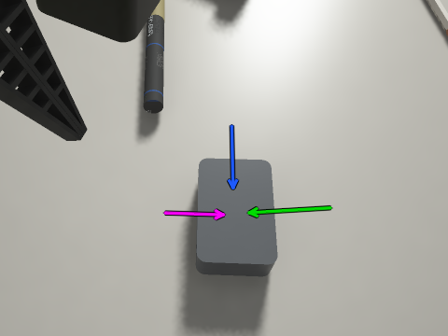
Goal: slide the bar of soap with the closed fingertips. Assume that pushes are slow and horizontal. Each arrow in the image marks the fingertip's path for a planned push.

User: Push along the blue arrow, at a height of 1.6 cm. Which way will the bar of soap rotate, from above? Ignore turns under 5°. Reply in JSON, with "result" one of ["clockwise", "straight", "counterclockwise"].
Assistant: {"result": "straight"}
